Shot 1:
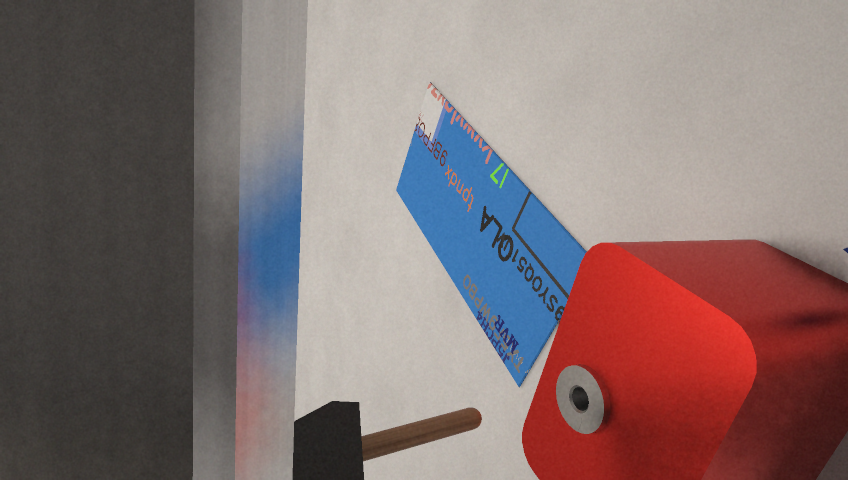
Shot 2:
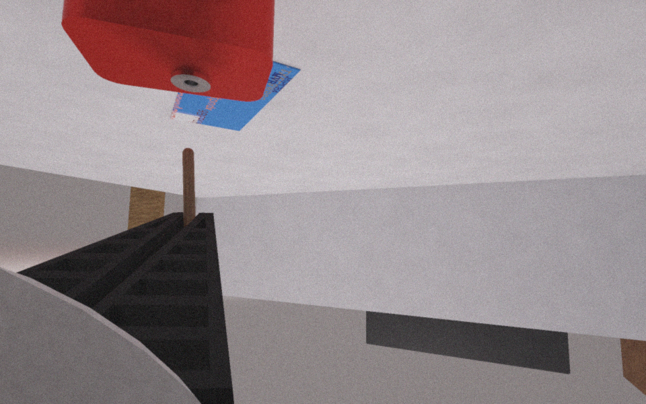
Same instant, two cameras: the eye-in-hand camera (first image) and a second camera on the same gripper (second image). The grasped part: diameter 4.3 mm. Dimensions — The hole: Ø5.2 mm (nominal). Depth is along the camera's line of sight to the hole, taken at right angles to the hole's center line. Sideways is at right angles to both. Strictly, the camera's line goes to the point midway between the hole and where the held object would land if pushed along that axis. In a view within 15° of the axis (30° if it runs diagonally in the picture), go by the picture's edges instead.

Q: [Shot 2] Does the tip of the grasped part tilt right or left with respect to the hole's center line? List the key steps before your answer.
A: Tip at x=188, y=148
20 mm back along its center line: x=189, y=198
If it were straight, that would be at x=185, y=198
The difference has a component of 4.0 px right
At about 2.78 px/mm, that's 4.0 / 2.78 = 1.4 mm
Its back end leans asin(1.4 / 20) = 4° that way, so its tip points left
Final answer: left
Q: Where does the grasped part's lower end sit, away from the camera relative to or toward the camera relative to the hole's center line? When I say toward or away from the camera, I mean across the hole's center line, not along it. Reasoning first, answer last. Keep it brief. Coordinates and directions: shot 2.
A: Shot 2: tip at x=188, y=148, hole at x=191, y=83
Shot 1: tip at x=479, y=416, hole at x=578, y=399
Let g be the gap along the axis, d the offset away from shot 2's camera, and s the offset to the right in shot 2
s ≈ 0.3 mm
In shot 2 it looks 24.1 mm out along the axis: 0.91 g + 0.42 d = 24.1
In shot 1 it looks -0.6 mm across the axis (down is positive): -0.8 d + 0.6 s = -0.6
Solving: g = 26.0 mm, d = 1.0 mm
Final answer: away
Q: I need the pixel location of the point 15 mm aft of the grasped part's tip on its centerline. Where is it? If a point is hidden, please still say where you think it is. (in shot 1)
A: x=414, y=434
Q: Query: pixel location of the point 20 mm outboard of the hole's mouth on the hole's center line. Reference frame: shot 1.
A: x=506, y=413
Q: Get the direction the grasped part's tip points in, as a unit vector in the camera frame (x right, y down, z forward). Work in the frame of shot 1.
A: [0.88, -0.09, 0.46]
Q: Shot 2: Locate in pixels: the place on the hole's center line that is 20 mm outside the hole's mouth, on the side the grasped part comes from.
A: x=188, y=132
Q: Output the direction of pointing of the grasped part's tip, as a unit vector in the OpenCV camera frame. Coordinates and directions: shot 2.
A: [-0.06, -0.99, 0.10]
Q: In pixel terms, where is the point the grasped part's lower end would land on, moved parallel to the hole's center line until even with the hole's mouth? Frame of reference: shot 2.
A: x=191, y=85
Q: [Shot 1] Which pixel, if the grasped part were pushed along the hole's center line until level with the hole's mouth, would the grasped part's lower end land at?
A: x=575, y=397
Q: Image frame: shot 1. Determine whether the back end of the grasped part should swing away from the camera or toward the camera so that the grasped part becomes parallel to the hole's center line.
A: toward
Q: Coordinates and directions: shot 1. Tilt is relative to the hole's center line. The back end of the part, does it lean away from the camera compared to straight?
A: Yes
